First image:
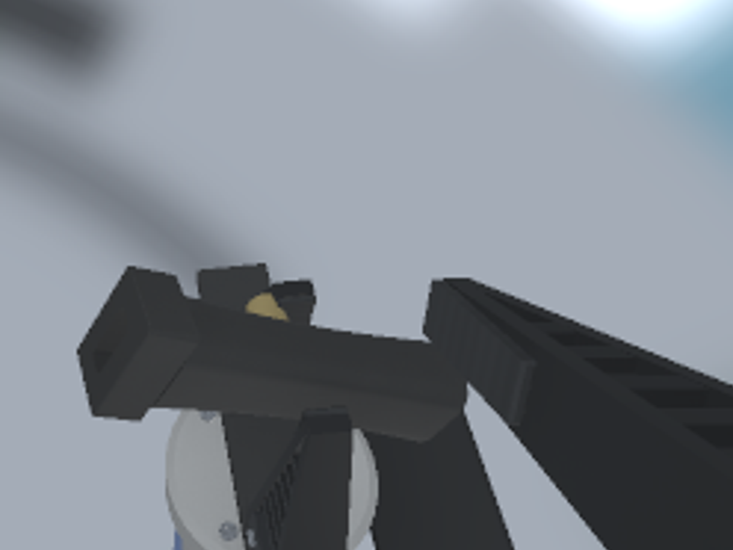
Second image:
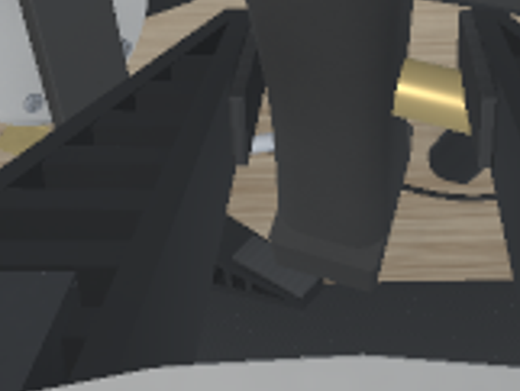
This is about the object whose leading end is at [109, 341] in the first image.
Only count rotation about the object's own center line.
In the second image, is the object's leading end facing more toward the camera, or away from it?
away
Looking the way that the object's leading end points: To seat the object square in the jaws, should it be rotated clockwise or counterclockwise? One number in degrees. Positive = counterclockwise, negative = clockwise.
16
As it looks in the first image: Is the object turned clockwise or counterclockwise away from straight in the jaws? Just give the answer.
counterclockwise
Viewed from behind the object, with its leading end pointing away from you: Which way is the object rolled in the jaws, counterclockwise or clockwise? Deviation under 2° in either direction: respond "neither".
clockwise
